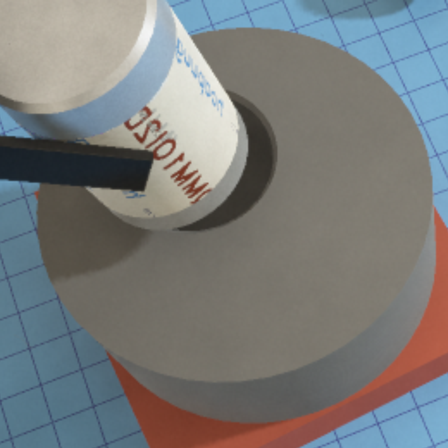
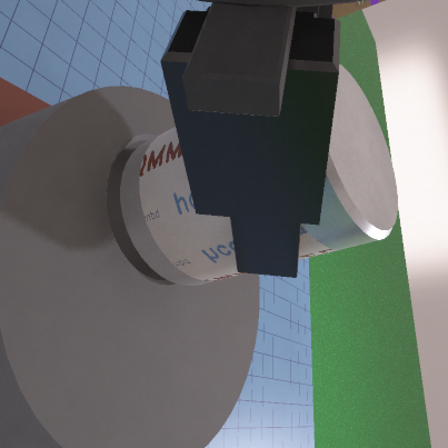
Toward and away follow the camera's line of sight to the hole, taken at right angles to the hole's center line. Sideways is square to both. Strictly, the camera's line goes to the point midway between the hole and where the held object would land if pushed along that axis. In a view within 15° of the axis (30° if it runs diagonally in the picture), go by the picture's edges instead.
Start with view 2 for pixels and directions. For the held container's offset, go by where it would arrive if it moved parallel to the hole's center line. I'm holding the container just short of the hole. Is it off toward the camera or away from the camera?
It's off toward the camera.
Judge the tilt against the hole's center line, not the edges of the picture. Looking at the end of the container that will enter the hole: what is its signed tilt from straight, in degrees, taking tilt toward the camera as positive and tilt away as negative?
-6°
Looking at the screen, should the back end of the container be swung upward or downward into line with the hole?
downward
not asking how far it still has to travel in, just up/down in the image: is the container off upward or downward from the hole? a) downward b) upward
a
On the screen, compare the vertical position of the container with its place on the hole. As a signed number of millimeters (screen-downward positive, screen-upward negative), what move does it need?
-3 mm
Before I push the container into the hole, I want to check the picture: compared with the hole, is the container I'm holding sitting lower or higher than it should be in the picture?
lower
